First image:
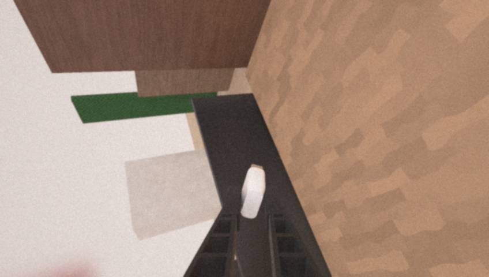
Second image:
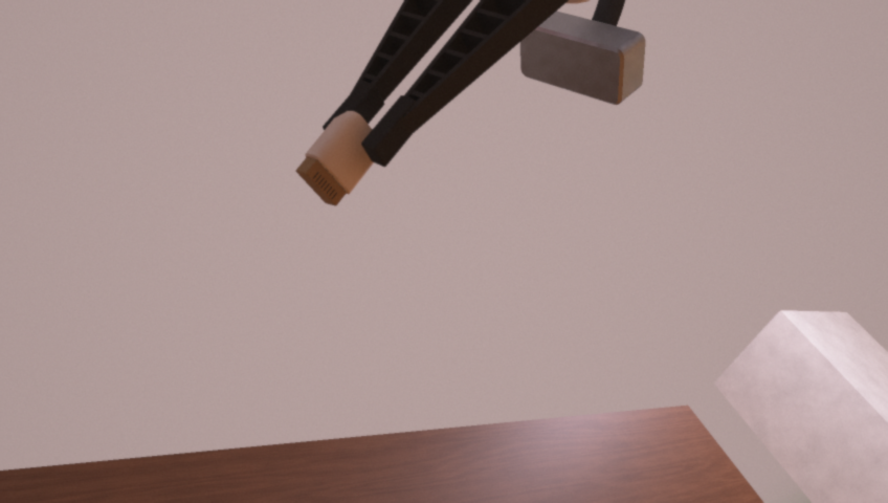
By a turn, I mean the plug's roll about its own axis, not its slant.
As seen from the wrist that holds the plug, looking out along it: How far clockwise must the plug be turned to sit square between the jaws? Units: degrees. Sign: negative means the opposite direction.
-16.0

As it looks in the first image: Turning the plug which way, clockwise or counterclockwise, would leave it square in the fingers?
Counterclockwise

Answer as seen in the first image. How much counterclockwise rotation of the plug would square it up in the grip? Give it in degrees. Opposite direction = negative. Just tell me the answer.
16.0
